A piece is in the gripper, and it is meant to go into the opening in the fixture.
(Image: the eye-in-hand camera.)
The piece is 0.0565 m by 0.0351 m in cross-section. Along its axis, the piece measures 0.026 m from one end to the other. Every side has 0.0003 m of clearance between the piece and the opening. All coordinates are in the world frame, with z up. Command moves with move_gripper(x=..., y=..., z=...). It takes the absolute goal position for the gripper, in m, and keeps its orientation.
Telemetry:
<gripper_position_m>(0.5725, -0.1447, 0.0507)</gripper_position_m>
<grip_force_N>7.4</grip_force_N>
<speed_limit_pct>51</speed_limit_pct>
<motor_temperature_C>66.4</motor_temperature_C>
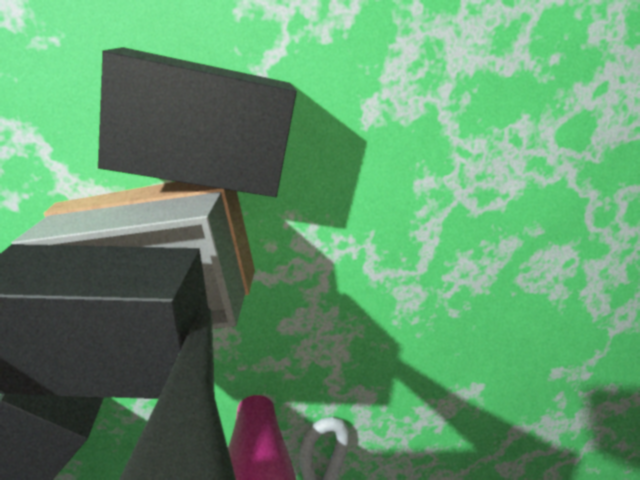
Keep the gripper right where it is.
move_gripper(x=0.5725, y=-0.1447, z=0.0507)
